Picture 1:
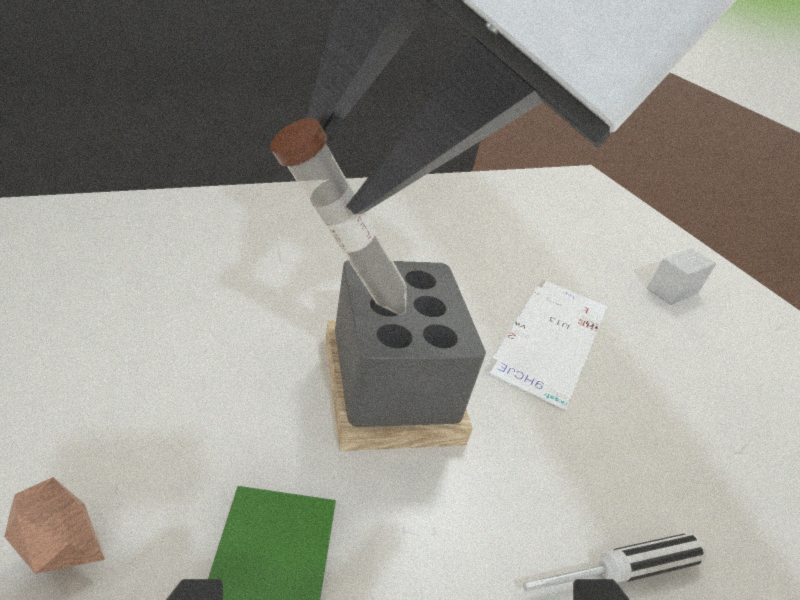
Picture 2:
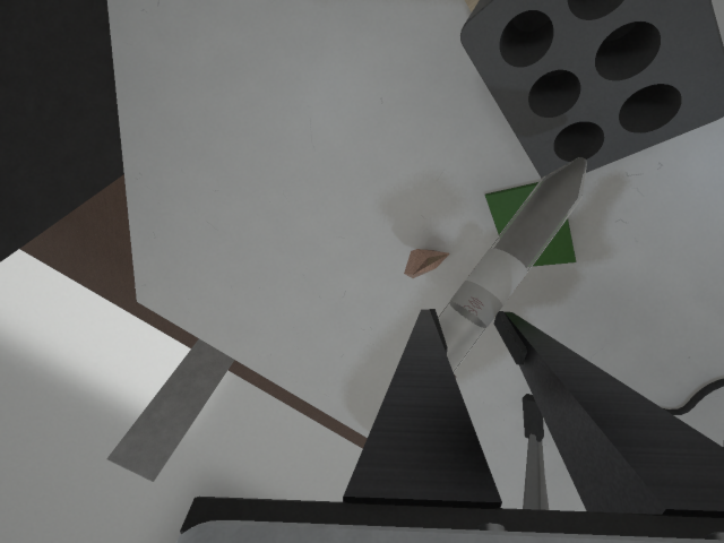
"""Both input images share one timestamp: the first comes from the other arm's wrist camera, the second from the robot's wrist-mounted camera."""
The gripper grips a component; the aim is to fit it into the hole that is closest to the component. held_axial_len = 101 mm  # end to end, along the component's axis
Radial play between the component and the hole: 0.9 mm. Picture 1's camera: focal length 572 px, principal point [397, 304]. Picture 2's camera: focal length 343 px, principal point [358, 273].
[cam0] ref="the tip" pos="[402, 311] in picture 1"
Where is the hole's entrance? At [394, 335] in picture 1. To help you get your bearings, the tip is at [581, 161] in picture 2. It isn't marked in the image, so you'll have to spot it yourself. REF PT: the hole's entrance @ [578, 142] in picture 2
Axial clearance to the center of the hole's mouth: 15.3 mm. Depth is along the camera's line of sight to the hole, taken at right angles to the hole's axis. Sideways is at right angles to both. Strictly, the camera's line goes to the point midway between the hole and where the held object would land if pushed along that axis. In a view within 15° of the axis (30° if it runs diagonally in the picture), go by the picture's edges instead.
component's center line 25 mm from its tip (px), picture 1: [381, 277]
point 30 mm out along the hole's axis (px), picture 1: [405, 286]
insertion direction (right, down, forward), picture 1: [-0.17, 0.77, 0.61]
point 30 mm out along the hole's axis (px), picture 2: [579, 183]
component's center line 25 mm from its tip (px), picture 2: [544, 210]
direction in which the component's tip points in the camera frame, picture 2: [0.62, -0.78, 0.09]
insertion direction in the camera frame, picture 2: [0.36, -0.72, 0.59]
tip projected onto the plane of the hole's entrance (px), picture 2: [580, 141]
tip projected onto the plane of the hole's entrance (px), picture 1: [396, 336]

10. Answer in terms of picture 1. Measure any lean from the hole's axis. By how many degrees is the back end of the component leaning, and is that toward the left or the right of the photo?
29°, toward the left.

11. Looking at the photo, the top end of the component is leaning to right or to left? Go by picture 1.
left

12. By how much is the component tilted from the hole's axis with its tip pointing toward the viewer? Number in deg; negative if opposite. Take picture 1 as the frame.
-16

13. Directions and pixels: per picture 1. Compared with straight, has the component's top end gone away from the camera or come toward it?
Toward

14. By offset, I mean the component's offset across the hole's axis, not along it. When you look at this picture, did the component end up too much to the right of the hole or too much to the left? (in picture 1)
right

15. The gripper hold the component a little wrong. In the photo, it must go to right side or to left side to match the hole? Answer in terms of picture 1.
Left side
